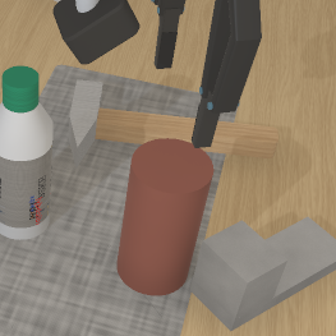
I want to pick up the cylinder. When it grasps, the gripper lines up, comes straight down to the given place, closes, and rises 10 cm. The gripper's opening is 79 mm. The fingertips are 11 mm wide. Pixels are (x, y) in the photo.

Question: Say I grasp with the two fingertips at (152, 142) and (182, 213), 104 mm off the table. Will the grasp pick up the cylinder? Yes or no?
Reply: Yes
